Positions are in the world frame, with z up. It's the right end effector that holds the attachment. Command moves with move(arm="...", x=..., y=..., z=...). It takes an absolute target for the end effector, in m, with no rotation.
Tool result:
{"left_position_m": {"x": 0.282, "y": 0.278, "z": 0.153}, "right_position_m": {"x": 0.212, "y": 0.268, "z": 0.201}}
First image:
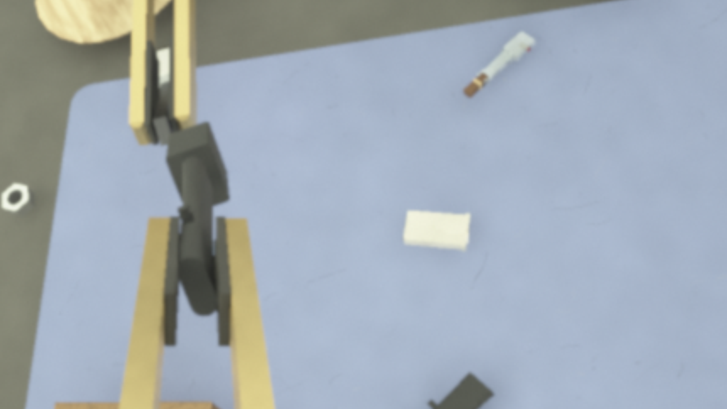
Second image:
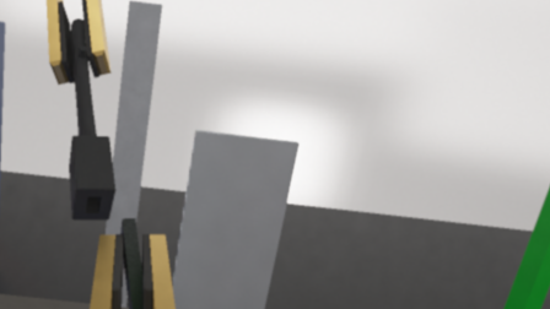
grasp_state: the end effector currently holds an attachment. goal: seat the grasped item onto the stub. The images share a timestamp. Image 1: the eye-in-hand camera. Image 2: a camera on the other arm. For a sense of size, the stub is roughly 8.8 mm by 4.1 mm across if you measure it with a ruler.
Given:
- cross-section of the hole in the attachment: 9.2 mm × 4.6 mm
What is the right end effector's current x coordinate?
0.212 m
